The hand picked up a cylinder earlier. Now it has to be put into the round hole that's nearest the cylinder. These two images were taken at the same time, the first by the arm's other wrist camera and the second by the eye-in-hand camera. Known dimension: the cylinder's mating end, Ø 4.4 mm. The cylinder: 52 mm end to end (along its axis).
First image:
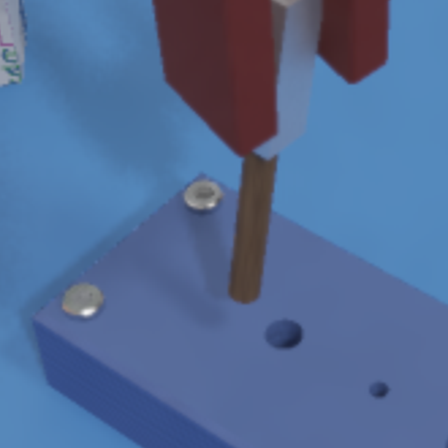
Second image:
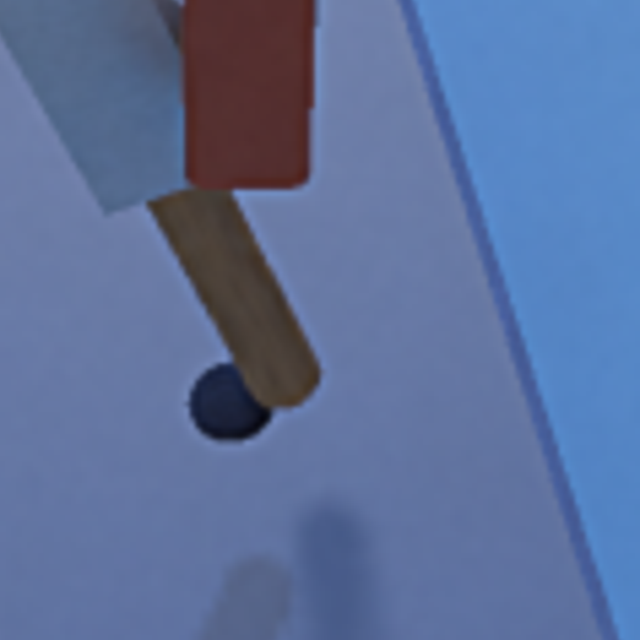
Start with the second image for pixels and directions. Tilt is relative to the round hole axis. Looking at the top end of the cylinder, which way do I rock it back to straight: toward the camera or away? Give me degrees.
Toward the camera, 5.0°

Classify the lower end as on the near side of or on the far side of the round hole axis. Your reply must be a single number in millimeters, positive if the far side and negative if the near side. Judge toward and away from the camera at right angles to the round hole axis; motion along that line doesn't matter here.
-3.6

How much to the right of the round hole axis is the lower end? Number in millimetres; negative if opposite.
3.5

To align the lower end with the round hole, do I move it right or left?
Left

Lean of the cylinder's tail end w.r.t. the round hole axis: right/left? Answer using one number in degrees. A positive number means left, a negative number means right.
6.9

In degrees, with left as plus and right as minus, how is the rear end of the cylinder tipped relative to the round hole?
+6.9°
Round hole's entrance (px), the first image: [283, 334]
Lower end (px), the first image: [244, 291]
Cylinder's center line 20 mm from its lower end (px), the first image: [257, 183]
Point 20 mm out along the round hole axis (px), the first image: [277, 236]
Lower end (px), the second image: [285, 376]
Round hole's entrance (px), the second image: [232, 402]
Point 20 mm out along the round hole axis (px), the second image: [192, 263]
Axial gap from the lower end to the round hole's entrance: 9.7 mm
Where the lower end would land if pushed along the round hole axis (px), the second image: [300, 439]
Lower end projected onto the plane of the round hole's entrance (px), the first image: [248, 337]

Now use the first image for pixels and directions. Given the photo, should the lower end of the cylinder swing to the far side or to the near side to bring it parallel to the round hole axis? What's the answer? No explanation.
Far side
